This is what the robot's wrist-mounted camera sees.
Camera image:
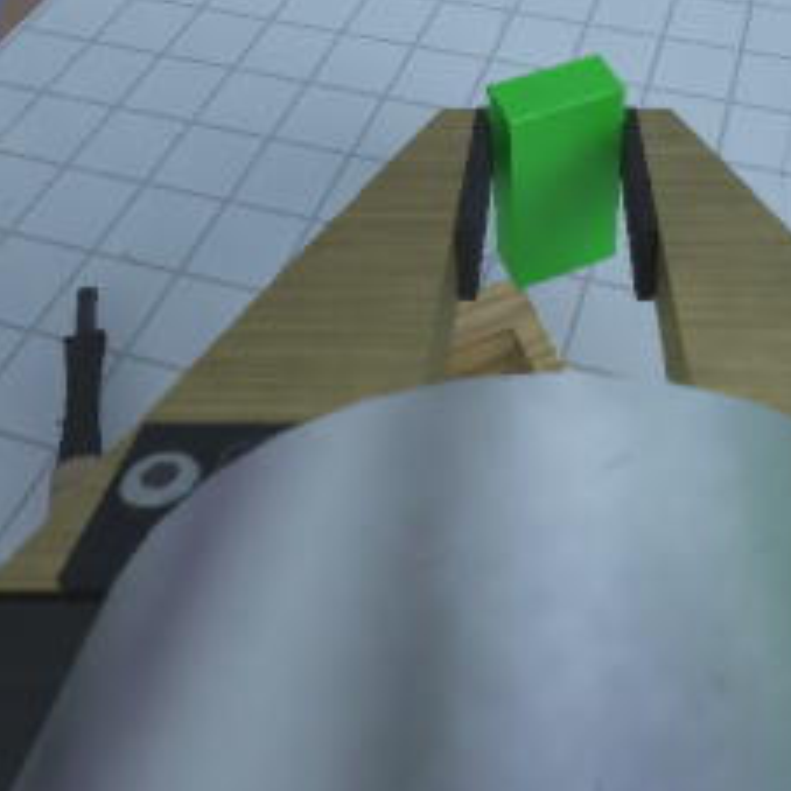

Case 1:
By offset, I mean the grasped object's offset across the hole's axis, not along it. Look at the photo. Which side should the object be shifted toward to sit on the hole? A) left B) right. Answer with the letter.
A
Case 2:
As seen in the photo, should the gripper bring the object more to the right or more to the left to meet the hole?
It should bring it more to the left.
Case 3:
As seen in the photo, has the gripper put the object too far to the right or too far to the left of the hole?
It has put it too far to the right.
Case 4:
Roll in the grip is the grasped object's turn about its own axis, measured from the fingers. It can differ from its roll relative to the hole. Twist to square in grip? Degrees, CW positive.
+24°
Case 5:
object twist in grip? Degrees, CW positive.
-24°
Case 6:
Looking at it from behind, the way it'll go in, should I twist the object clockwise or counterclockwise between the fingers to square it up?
clockwise
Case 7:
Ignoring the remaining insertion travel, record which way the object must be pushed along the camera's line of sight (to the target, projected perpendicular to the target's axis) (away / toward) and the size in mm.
Toward, 12.4 mm
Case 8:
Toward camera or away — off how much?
12.4 mm away from the camera.
